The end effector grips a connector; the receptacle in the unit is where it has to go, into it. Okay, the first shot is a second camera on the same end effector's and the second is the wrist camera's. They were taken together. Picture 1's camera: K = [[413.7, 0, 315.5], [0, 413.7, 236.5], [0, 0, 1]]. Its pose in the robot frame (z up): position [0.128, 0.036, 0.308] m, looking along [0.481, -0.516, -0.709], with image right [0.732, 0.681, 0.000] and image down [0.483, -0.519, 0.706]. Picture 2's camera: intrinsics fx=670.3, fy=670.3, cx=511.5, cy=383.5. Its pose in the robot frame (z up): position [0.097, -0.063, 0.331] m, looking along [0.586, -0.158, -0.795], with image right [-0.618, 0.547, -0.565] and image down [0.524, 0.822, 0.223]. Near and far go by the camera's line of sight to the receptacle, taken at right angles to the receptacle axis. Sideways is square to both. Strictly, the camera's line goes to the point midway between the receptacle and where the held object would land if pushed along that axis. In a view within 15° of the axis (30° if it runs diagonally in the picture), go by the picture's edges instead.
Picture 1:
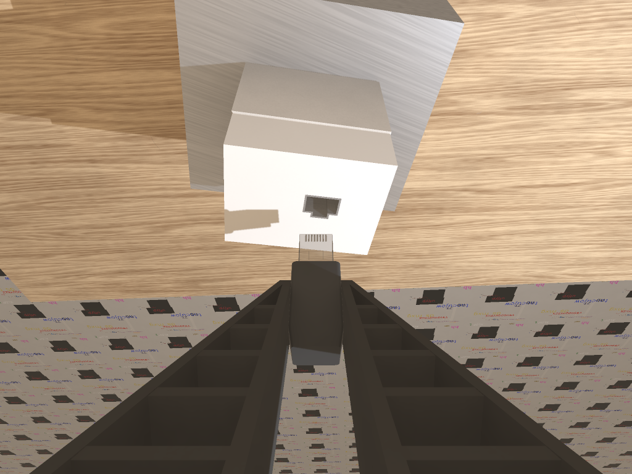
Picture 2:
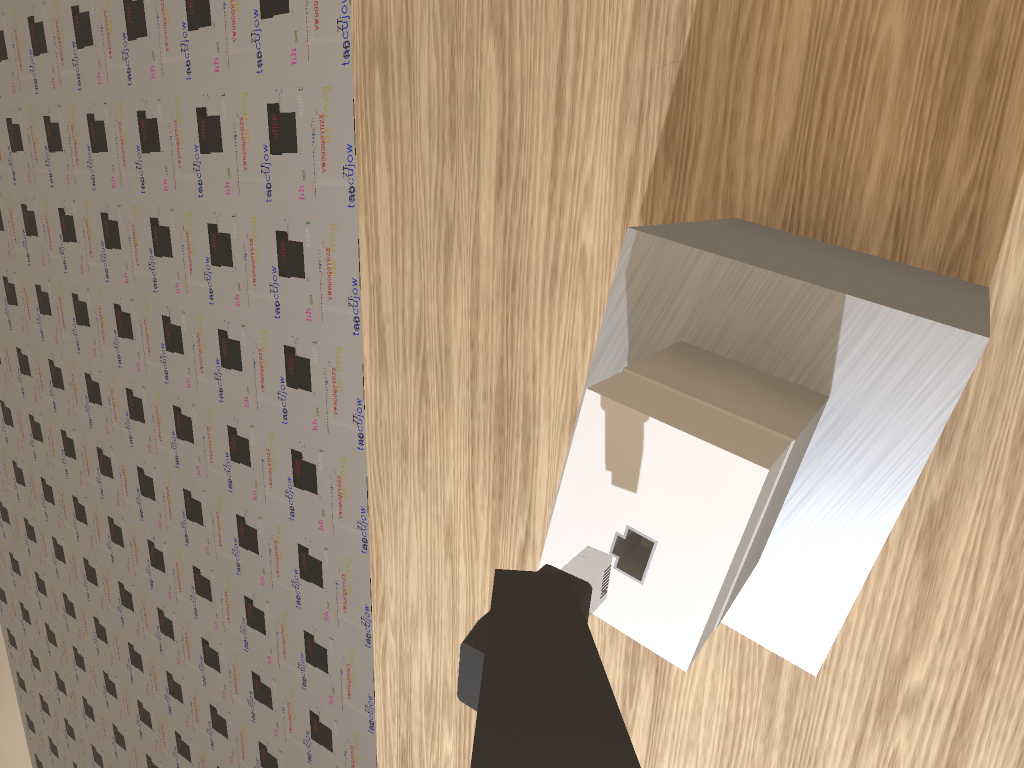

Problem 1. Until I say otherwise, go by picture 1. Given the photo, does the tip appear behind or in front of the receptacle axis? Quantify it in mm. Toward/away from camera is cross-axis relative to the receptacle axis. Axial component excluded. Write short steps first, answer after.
Picture 1: tip at (316, 240), receptacle at (321, 205)
Picture 2: tip at (597, 571), receptacle at (634, 555)
Let g be the gap along the axis, d the offset away from picture 1's camera, and s the offset to the right in picture 1
s ≈ -2.2 mm
In picture 1 it looks 12.4 mm out along the axis: 0.65 g + 0.76 d + 0.01 s = 12.4
In picture 2 it looks -3.4 mm across the axis (right is positive): -0.87 d + 0.49 s = -3.4
Solving: g = 16.0 mm, d = 2.7 mm
Answer: behind, 2.7 mm
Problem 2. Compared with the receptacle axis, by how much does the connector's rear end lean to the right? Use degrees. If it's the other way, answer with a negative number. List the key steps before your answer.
Tip at (316, 240)
30 mm back along its center line: (316, 309)
If it were straight, that would be at (316, 309)
The difference has a component of 0.0 px to the left
At about 3.26 px/mm, that's 0.0 / 3.26 = 0.0 mm
Its rear end leans asin(0.0 / 30) = 0° that way
Answer: 0
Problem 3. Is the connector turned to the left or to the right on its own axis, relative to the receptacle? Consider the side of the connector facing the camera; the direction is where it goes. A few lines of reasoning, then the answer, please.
Across its tip, its midline runs from (299, 240) to (332, 240)
Matched to the receptacle, that would run from (299, 238) to (331, 241)
So it's rolled about 8° to the left
Answer: left
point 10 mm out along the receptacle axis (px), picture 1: (322, 223)
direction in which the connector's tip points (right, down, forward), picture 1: [0.00, -0.71, 0.71]
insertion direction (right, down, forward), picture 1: [0.00, -0.71, 0.71]
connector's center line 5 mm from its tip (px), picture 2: (587, 581)
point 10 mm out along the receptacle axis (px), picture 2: (617, 572)
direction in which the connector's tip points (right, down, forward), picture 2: [0.56, -0.22, 0.79]
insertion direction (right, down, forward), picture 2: [0.56, -0.22, 0.79]
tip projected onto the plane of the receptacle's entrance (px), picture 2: (626, 543)
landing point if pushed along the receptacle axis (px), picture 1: (316, 210)
